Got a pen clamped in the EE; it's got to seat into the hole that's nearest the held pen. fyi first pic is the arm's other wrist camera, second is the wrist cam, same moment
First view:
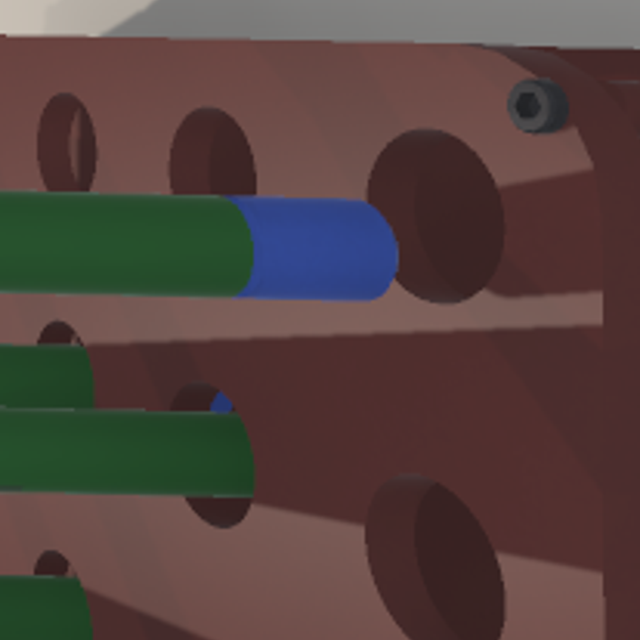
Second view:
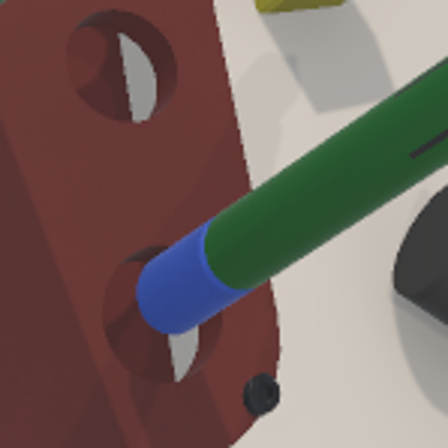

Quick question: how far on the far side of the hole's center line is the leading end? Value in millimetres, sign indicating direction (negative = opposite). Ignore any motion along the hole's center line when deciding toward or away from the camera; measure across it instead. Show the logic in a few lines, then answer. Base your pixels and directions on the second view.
The second view: leading end at (168, 296), hole at (164, 312)
The first view: leading end at (367, 250), hole at (430, 215)
Let g be the gap along the axis, d the offset away from the second view's camera, and s the offset downward in the second view
s ≈ -1.4 mm
In the second view it looks 1.2 mm out along the axis: 0.61 g + 0.8 d = 1.2
In the first view it looks 3.5 mm across the axis (down is positive): -0.97 d - 0.24 s = 3.5
Solving: g = 6.2 mm, d = -3.3 mm
So: -3.3
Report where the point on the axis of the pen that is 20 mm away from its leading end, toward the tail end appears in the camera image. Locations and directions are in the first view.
(166, 245)
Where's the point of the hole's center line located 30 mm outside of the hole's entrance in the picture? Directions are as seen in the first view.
(129, 207)
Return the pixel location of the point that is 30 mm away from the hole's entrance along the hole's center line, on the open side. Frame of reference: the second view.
(312, 214)
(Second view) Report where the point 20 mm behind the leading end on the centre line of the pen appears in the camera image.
(268, 230)
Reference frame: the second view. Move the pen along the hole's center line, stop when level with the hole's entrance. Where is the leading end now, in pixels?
(139, 316)
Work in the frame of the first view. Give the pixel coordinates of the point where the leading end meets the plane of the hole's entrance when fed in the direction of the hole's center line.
(430, 251)
